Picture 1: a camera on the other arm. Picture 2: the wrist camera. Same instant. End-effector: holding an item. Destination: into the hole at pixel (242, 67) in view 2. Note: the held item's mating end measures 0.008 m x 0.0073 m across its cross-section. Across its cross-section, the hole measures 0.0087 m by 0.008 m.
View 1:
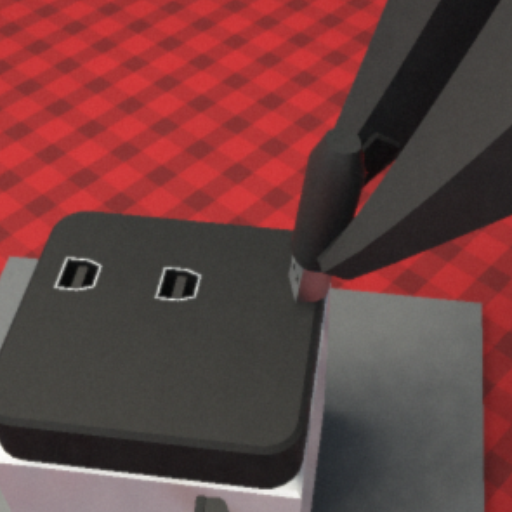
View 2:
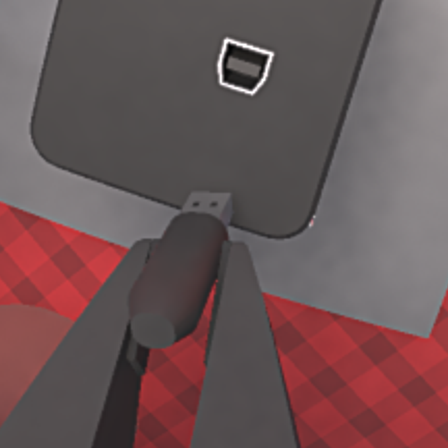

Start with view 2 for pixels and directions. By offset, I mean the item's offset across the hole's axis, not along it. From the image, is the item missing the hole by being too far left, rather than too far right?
Yes

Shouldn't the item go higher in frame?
Yes

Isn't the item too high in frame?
No

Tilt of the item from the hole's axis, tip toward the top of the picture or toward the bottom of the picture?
Up

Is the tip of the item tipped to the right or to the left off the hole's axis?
Right

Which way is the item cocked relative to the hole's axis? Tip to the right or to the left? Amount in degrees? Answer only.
Right, 3°

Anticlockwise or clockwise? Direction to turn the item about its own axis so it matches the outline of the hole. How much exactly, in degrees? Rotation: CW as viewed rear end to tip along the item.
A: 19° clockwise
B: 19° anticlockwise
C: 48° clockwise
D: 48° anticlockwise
A
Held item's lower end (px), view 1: (307, 288)
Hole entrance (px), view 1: (179, 284)
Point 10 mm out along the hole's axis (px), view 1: (174, 253)
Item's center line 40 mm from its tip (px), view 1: (340, 153)
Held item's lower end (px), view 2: (213, 208)
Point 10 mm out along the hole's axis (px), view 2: (234, 76)
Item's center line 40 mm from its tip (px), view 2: (158, 319)
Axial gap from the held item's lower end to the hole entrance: 1 mm
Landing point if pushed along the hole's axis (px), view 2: (214, 207)
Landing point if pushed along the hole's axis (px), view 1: (307, 290)

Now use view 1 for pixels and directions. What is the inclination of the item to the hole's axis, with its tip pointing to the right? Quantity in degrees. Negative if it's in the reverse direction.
-8

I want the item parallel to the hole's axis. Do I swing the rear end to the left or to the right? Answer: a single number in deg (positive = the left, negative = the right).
+8

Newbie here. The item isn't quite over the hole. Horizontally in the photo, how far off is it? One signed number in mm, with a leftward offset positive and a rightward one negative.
-29 mm

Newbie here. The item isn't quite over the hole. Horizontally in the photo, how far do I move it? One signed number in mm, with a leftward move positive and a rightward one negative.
+29 mm
